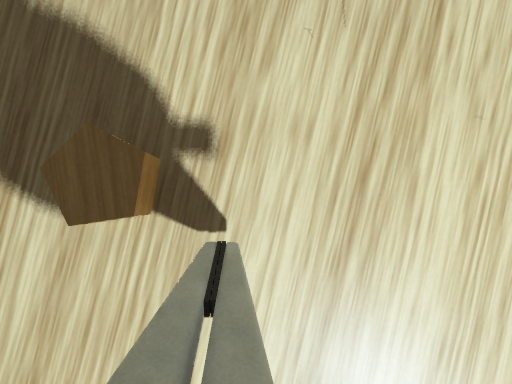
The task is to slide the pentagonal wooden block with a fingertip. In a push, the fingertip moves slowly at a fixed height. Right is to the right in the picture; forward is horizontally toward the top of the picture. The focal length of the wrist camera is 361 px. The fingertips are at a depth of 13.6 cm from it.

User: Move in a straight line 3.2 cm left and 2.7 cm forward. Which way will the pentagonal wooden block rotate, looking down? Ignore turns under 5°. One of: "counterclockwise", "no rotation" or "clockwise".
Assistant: counterclockwise
